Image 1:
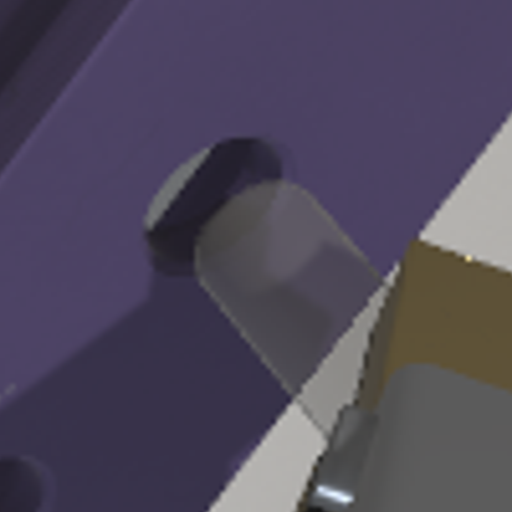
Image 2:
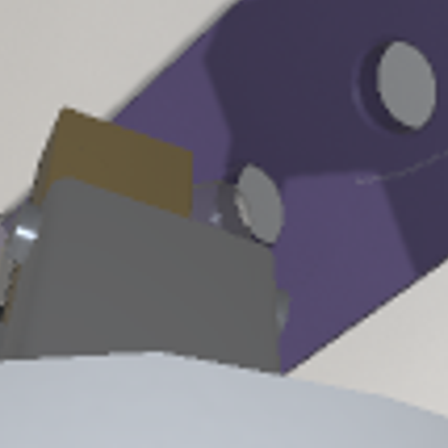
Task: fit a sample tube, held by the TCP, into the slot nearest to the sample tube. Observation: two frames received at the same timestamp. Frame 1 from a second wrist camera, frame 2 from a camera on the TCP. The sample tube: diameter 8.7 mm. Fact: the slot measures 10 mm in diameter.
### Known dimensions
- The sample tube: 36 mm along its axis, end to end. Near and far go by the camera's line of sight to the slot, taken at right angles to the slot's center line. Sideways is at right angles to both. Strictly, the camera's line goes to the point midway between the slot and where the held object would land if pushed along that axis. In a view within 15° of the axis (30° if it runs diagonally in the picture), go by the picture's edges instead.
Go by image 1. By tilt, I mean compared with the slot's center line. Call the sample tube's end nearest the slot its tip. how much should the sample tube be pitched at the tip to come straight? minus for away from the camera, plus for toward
-5°

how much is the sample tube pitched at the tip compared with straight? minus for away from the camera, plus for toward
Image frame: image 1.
+5°

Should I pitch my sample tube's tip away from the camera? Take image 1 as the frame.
Yes.
